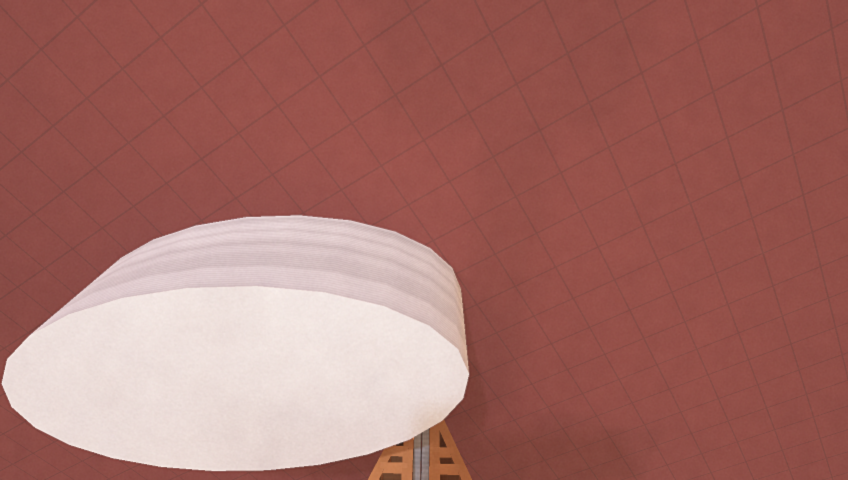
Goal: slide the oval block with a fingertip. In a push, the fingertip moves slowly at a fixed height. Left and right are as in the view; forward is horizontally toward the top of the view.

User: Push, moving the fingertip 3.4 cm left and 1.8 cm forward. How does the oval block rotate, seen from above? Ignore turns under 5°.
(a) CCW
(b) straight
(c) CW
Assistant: c

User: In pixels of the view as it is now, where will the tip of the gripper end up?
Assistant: (284, 379)

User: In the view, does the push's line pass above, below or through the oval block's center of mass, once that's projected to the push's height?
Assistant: Below it

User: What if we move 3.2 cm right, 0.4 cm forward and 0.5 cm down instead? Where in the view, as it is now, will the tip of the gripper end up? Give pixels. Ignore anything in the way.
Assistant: (543, 405)
